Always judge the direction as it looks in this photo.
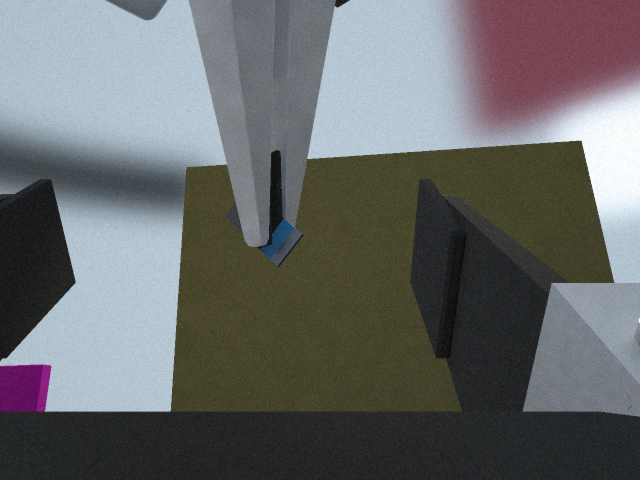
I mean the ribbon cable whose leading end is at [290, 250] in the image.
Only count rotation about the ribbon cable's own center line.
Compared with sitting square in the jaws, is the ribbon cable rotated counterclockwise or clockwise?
Clockwise
